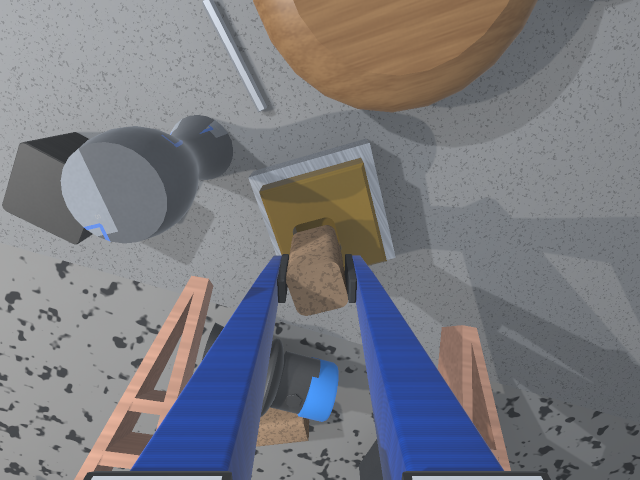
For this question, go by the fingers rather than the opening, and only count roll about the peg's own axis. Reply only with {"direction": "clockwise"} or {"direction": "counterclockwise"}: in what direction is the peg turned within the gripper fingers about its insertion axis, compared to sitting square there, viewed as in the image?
{"direction": "counterclockwise"}
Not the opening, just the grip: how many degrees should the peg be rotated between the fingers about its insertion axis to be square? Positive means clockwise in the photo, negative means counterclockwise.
16.0°
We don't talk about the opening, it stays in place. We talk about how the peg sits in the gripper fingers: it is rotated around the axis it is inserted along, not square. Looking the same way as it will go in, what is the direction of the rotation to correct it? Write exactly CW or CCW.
CW
